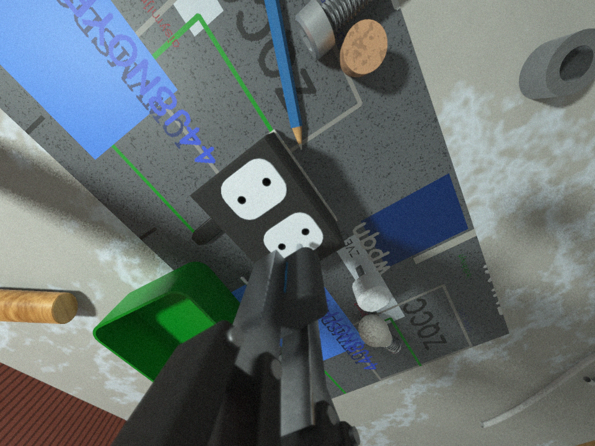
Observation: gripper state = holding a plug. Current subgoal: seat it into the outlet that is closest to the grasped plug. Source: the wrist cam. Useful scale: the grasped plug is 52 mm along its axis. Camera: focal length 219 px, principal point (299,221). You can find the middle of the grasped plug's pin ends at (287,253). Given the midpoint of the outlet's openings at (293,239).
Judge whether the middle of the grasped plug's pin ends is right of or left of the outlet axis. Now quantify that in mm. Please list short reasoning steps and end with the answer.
Leading end at (287,253), outlet at (293,239)
Gap along the axis ≈ 8.4 mm
Pushed straight in, it lands at (287,246)
Its miss has a component of 5.5 px left
Scale that way ≈ 1.52 px/mm
Offset = 5.5 / 1.52 = 3.6 mm
Final answer: 3.6 mm left
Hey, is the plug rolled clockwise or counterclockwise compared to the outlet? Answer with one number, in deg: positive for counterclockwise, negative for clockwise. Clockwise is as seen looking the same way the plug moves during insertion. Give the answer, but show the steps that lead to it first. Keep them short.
Across its leading end, its midline runs from (272,262) to (302,244)
Matched to the outlet, that would run from (272,262) to (302,244)
So it's rolled about 0°
Final answer: 0
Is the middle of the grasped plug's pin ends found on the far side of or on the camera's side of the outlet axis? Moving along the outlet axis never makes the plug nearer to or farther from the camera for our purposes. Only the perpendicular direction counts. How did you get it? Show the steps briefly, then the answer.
Leading end at (287,253), outlet at (293,239)
Gap along the axis ≈ 8.4 mm
Pushed straight in, it lands at (287,246)
Its miss has a component of 7.7 px away from the camera
Scale that way ≈ 1.33 px/mm
Offset = 7.7 / 1.33 = 5.8 mm
Final answer: Far side
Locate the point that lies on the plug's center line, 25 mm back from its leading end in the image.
(285,279)
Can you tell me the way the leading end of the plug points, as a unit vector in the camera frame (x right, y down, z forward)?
[-0.01, -0.41, 0.91]
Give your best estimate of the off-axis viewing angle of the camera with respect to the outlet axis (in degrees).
29
